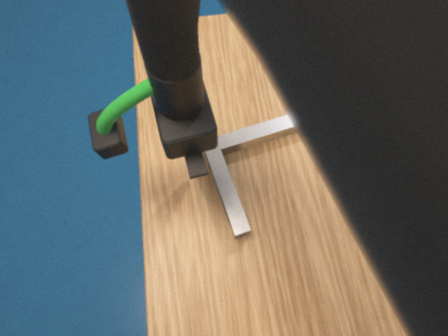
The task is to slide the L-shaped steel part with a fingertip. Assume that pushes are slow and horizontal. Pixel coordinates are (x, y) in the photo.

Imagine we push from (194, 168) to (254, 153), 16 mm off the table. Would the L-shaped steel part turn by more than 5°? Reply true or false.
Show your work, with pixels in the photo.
In the photo, it goes mostly right.
The center of mass is at (247, 157).
The push's line passes through the center of mass.
Pushing right, through the center of mass, slides it with almost no turn.
Answer: false
